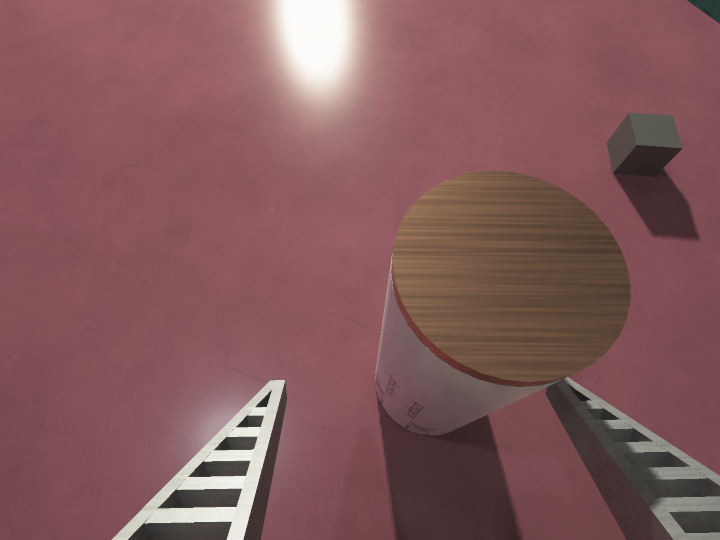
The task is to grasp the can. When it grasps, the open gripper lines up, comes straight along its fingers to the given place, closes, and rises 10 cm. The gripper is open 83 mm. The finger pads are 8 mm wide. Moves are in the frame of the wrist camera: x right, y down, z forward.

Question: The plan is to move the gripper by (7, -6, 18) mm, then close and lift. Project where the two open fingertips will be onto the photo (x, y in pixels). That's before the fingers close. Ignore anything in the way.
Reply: (315, 357) and (545, 352)

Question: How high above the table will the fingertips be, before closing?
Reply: 70 mm

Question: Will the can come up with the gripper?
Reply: Yes.
